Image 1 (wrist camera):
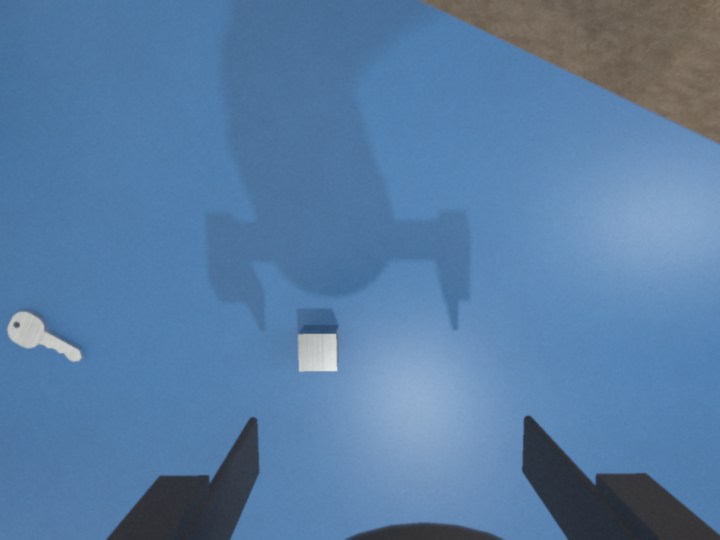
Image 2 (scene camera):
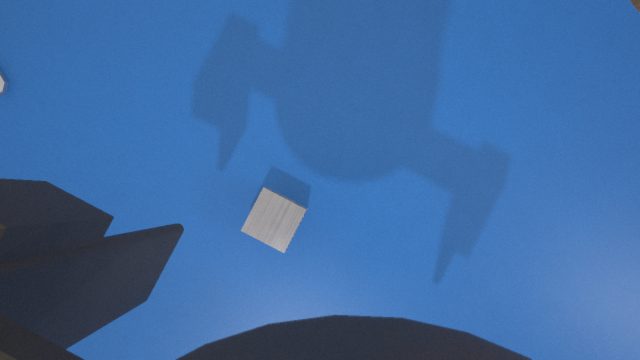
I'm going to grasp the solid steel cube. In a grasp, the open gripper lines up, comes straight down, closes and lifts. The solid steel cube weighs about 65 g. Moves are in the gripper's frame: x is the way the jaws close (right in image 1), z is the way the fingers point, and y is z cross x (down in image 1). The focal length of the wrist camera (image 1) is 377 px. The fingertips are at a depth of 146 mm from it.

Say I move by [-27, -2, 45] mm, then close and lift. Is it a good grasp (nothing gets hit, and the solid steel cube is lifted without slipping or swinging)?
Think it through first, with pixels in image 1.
Open fingertips: [230, 392] and [430, 390]
Their height above the table: 31 mm
Way in: clear.
Between the pads: nothing. They close 11 mm short of it.
Answer: No.

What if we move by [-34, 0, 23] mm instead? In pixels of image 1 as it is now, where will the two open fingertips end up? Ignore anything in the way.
[197, 417] and [423, 415]

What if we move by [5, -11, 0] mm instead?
[271, 418] and [536, 416]

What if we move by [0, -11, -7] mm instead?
[252, 427] and [531, 425]

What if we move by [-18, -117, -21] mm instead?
[169, 120] and [503, 116]

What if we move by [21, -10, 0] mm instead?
[311, 420] and [576, 419]

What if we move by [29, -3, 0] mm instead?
[334, 438] and [598, 436]
